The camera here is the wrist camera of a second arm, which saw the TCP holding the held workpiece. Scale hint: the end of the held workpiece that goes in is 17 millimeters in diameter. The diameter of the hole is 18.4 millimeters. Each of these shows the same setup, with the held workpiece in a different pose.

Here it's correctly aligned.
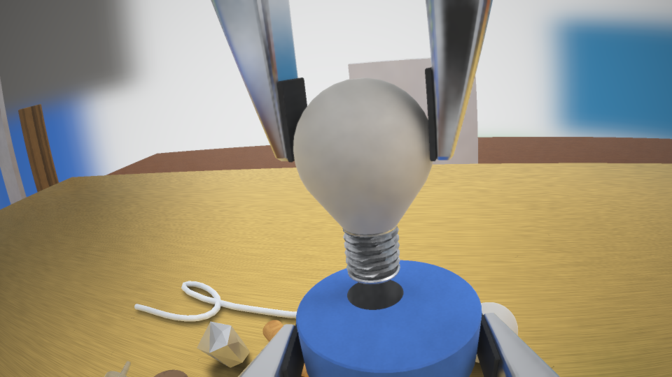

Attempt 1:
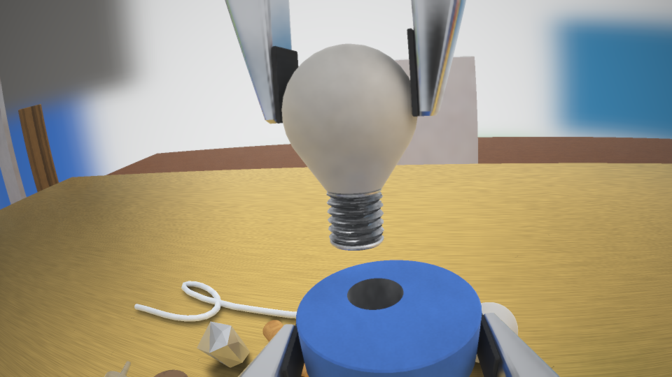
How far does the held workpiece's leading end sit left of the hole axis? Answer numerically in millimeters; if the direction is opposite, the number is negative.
4.4

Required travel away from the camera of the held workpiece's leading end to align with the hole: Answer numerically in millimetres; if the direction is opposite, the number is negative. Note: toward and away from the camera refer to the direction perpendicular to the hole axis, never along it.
-1.3

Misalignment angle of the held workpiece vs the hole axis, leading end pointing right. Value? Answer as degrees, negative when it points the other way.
-2

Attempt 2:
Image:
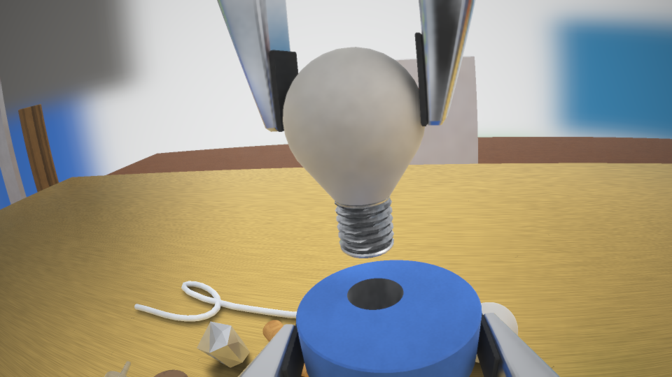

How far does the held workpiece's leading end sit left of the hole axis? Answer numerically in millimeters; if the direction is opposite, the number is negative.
1.4

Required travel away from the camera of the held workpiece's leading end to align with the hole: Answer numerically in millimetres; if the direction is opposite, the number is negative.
-1.1

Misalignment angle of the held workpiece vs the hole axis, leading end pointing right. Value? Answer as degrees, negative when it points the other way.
1
